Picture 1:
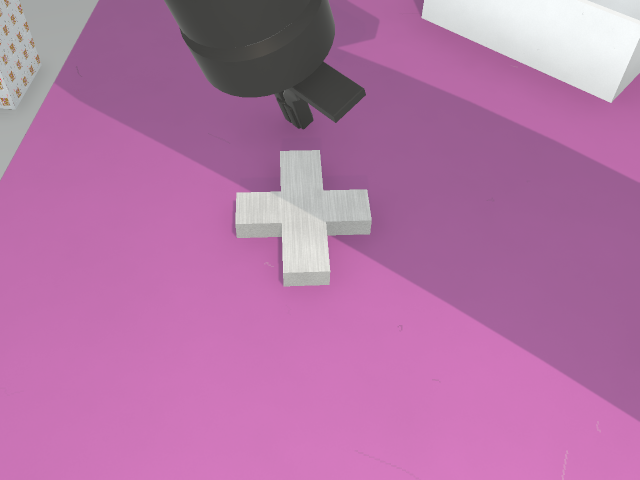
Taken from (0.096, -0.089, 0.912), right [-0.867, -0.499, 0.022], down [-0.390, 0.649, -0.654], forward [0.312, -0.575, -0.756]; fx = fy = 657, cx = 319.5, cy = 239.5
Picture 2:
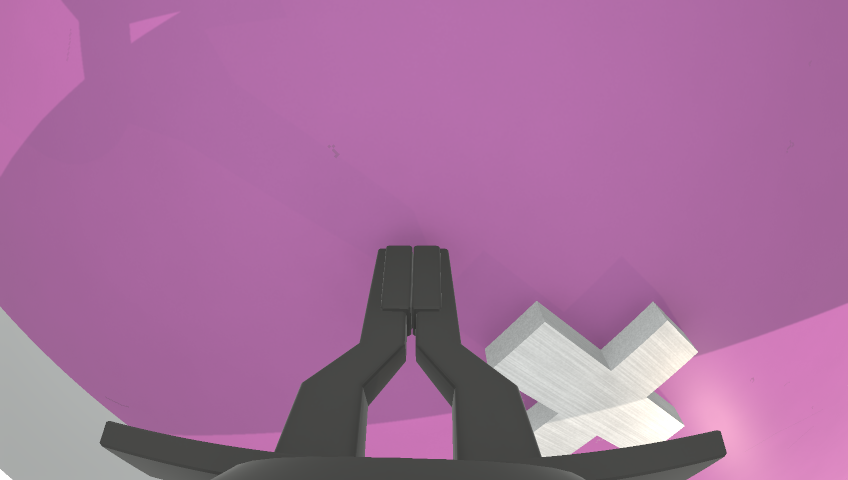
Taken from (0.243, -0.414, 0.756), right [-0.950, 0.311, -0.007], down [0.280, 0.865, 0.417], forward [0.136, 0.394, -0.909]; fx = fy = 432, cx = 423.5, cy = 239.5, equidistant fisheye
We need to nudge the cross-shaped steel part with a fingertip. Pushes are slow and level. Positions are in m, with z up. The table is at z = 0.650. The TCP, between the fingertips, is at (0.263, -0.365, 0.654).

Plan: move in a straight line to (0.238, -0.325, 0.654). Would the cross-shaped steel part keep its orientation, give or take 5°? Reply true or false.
true

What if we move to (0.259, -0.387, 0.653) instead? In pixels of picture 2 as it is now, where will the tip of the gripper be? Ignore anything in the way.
(403, 179)

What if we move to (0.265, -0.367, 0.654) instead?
(403, 256)

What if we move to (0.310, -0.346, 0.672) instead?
(275, 390)
